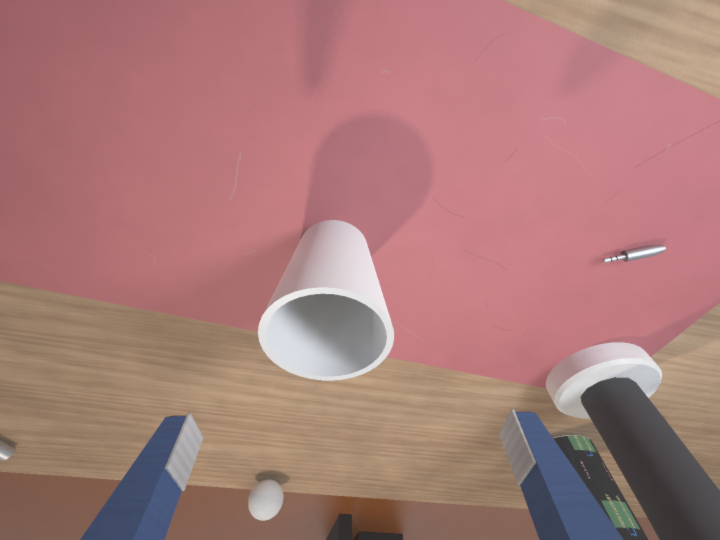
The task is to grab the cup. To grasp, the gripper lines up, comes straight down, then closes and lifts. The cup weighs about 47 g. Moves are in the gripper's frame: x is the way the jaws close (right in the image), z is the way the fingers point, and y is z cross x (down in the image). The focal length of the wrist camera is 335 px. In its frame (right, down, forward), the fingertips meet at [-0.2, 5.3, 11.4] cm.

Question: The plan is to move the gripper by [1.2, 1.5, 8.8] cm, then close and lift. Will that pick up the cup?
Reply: No
